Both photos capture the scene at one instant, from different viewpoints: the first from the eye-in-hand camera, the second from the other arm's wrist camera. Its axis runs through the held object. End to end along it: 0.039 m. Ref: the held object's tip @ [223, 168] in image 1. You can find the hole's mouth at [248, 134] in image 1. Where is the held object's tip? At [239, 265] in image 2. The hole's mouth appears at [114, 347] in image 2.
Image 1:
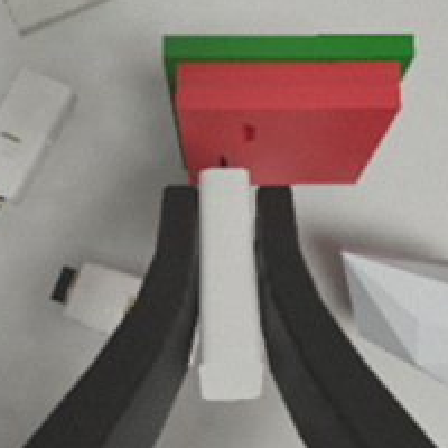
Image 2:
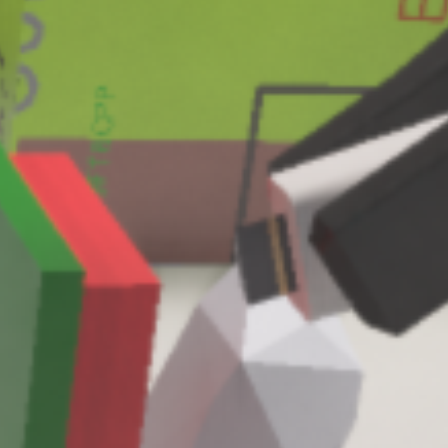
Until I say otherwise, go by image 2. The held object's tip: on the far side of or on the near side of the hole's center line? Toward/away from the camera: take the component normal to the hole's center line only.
near side

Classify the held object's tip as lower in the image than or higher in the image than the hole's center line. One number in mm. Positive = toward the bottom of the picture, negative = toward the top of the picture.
-8.6
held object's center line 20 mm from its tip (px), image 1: [227, 267]
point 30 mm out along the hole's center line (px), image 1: [250, 282]
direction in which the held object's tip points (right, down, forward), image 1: [-0.03, -0.84, 0.54]
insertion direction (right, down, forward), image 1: [-0.01, -0.97, 0.26]
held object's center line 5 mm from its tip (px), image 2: [283, 251]
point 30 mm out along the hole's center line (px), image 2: [375, 344]
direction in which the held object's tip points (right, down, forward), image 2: [-0.95, 0.30, 0.00]
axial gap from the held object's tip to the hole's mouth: 11.1 mm
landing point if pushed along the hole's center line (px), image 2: [138, 266]
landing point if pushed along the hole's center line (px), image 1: [223, 111]

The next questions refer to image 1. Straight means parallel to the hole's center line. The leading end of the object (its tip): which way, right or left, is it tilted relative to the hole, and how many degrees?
Left, 2°
